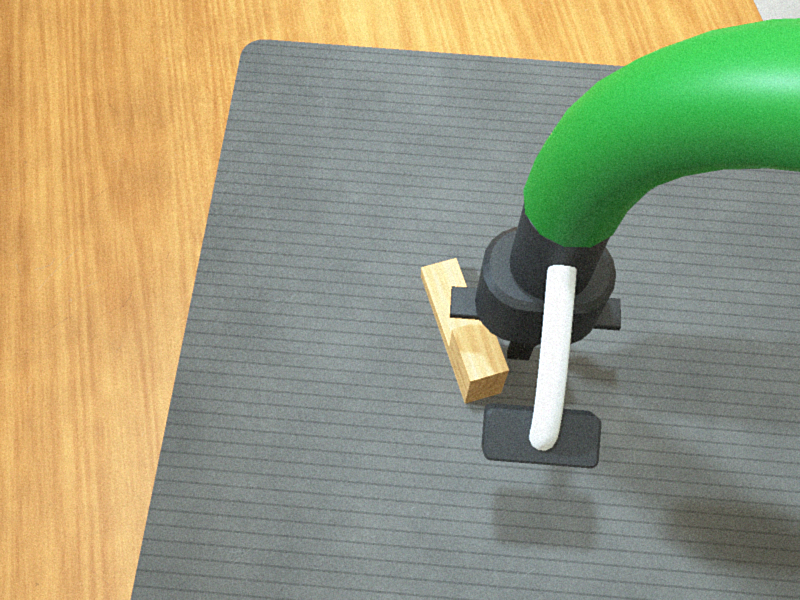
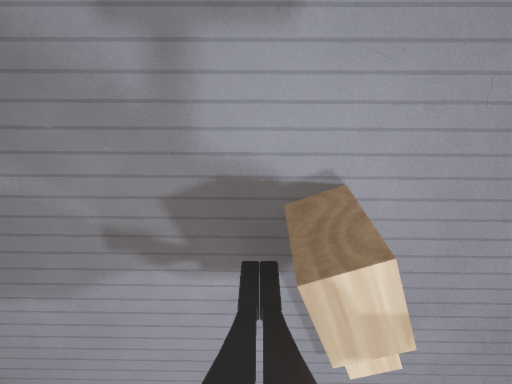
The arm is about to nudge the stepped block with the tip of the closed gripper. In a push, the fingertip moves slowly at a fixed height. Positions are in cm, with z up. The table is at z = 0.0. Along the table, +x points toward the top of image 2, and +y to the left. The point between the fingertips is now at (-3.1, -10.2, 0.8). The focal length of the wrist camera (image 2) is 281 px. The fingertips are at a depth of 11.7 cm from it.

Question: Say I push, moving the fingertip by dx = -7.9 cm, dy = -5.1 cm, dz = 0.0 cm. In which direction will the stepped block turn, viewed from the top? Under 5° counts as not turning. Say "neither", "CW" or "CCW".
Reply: neither

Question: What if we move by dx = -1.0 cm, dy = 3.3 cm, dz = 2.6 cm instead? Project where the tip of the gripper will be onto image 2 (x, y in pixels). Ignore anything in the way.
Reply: (164, 337)

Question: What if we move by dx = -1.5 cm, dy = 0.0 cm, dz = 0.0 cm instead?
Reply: (259, 293)
